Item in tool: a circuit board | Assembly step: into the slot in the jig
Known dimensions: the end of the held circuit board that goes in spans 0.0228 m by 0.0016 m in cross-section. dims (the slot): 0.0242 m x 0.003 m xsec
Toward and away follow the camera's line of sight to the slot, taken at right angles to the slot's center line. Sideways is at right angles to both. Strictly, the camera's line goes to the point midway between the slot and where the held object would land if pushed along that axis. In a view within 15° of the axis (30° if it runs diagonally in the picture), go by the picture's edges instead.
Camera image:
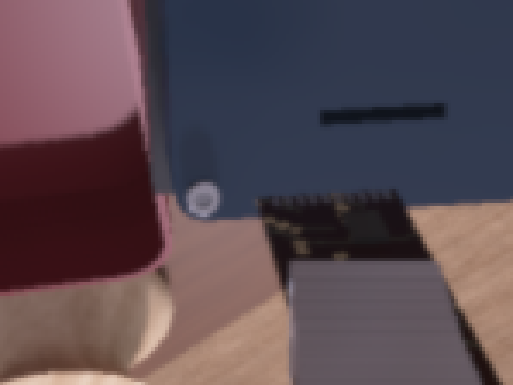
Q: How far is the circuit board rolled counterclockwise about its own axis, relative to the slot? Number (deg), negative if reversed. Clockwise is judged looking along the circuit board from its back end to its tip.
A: 0
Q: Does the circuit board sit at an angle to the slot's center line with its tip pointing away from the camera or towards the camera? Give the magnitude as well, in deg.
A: 1° away
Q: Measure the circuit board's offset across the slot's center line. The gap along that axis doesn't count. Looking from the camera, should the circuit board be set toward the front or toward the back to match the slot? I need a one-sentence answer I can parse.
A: It should be set toward the back.
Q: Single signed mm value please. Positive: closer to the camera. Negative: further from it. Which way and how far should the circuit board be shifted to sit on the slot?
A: -8.9
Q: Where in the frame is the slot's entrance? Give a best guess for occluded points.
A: (383, 114)
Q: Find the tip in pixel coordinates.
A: (326, 197)
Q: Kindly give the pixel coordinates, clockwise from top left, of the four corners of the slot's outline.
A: (320, 110), (446, 103), (445, 118), (320, 125)
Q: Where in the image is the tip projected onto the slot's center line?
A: (434, 192)
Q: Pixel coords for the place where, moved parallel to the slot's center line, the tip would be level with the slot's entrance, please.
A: (289, 118)
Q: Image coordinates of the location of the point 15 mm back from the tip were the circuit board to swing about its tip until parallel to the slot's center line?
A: (344, 236)
